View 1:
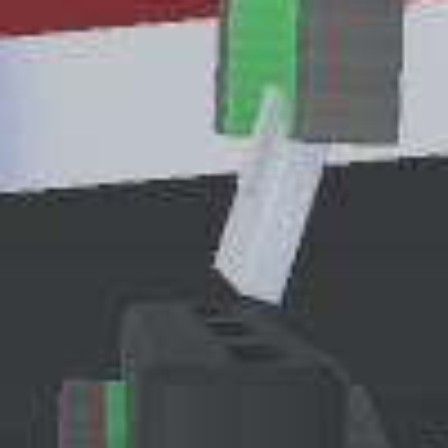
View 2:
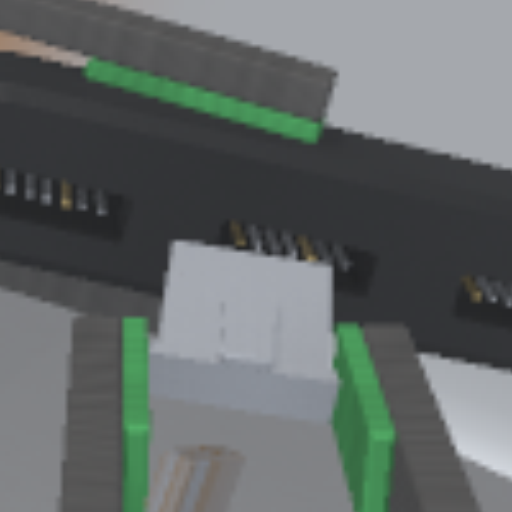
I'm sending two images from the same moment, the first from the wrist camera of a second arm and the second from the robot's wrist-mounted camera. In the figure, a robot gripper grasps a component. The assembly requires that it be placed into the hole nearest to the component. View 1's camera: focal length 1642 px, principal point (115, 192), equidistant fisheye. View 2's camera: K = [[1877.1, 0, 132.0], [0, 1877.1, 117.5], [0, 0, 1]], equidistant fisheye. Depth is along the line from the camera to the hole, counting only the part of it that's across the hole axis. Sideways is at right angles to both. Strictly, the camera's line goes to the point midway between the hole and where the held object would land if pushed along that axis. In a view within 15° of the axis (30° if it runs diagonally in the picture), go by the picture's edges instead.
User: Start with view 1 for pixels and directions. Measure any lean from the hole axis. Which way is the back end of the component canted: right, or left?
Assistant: It's canted right.
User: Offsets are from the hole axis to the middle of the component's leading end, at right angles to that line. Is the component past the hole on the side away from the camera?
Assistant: No
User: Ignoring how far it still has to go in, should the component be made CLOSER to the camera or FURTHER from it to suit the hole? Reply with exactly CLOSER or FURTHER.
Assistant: FURTHER
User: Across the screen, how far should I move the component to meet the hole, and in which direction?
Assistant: 1.2 mm to the left
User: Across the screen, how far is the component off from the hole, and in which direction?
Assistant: 1.2 mm to the right
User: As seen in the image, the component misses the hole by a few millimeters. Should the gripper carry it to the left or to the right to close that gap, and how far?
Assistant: To the left, 1.2 mm
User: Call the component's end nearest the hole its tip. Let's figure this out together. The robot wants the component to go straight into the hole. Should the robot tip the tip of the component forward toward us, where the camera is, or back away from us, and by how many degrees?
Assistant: Forward toward us, 4 degrees.
